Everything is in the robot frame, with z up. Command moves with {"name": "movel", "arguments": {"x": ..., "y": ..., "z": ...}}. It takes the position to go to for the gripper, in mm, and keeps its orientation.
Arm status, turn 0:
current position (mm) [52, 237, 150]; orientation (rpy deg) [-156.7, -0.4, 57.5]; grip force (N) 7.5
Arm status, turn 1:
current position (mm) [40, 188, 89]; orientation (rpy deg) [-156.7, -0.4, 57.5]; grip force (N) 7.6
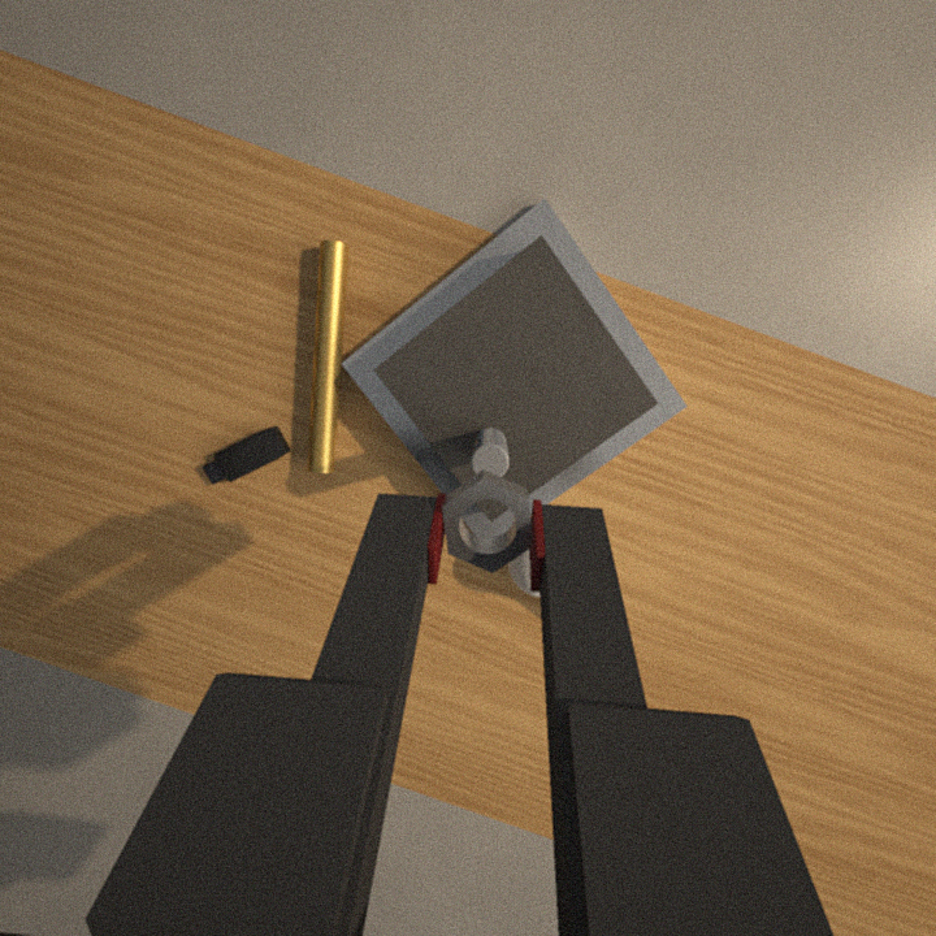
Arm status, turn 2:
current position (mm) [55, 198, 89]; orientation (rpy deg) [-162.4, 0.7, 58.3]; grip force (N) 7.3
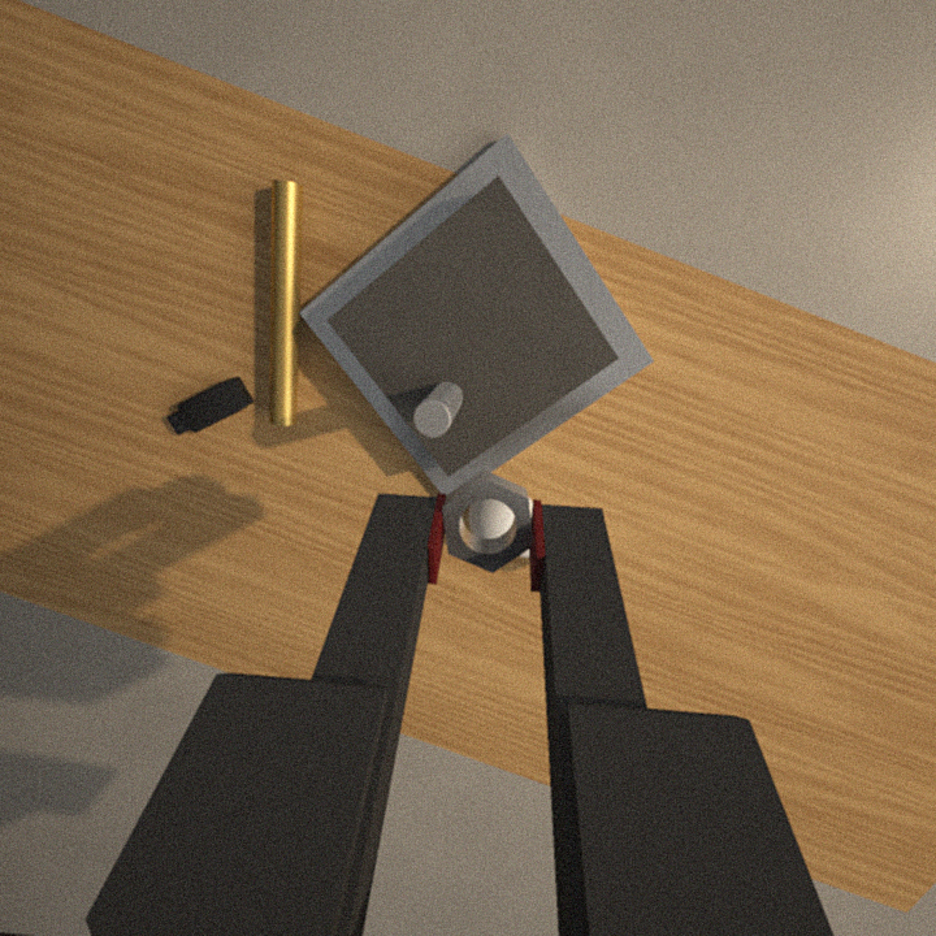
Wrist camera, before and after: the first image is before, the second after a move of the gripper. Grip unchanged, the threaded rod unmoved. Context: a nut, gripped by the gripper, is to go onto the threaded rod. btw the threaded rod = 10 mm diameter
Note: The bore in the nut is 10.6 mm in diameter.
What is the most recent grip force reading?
7.3 N

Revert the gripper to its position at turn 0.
{"name": "movel", "arguments": {"x": 52, "y": 237, "z": 150}}

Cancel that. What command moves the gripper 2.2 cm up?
{"name": "movel", "arguments": {"x": 55, "y": 198, "z": 111}}
